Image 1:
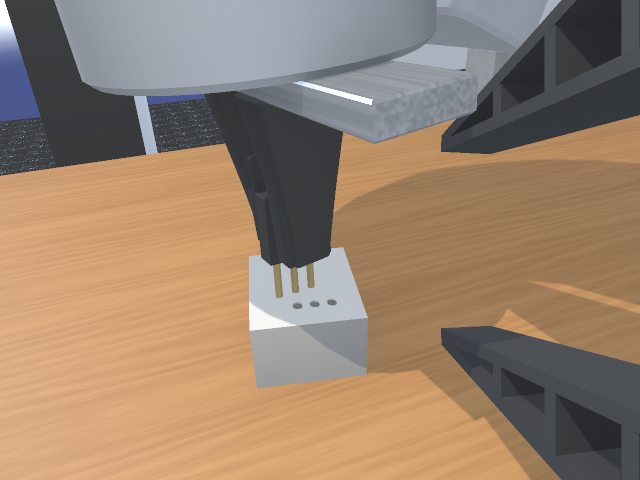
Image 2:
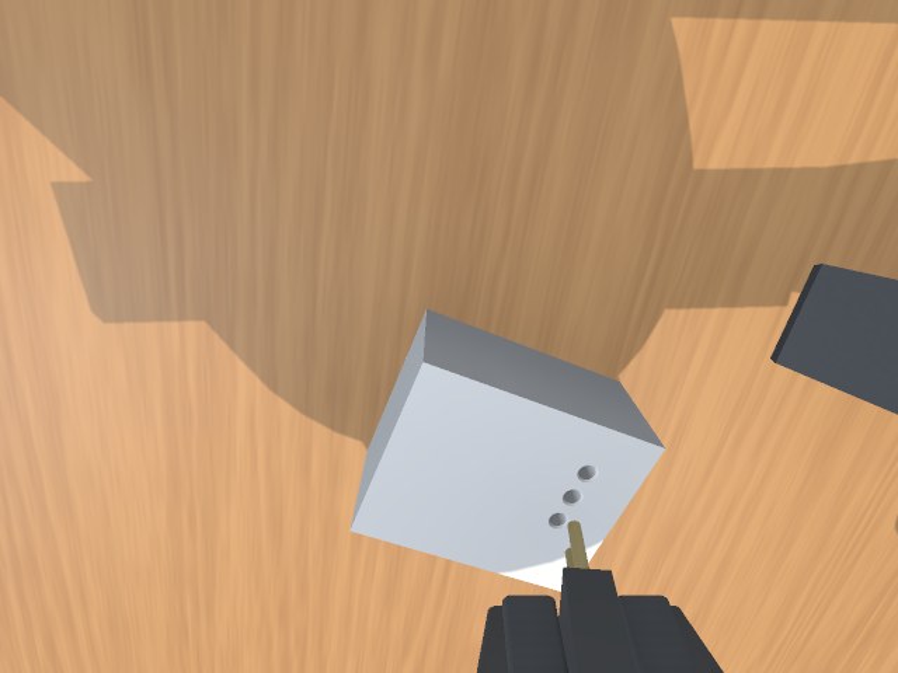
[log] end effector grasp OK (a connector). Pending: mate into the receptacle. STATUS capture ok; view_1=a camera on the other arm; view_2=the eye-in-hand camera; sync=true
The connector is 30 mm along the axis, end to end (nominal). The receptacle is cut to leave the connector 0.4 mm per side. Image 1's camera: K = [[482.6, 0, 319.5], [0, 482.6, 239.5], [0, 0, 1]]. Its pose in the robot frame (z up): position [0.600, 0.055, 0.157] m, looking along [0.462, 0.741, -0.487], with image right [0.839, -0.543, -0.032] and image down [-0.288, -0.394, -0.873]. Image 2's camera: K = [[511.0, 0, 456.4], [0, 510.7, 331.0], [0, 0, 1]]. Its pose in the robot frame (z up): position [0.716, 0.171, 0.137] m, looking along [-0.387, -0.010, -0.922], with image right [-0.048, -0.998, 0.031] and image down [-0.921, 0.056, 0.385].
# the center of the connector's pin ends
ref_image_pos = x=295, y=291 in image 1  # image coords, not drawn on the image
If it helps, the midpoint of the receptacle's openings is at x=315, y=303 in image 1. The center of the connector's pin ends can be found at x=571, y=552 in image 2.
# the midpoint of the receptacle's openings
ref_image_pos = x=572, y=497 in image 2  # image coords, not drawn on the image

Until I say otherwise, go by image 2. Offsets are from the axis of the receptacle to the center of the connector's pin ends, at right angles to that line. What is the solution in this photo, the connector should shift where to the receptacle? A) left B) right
B
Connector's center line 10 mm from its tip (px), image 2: x=580, y=607
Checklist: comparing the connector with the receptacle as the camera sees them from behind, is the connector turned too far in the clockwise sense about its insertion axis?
No
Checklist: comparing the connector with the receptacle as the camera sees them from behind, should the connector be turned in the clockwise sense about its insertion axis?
Yes
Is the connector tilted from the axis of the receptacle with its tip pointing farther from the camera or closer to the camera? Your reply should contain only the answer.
Farther
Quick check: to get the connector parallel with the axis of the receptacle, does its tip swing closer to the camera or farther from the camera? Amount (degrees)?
5° closer
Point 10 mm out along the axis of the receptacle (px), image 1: x=314, y=275
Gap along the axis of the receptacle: 5.9 mm
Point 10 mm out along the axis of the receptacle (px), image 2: x=589, y=545
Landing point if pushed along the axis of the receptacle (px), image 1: x=296, y=307
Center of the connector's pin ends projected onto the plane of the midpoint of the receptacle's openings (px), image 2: x=563, y=524
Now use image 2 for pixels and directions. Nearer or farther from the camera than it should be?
farther
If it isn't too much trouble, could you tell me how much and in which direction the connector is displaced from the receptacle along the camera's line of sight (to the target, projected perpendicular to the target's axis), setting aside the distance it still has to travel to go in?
4.9 mm away from the camera
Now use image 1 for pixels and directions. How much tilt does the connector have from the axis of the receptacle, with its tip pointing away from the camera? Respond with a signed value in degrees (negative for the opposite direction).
-7
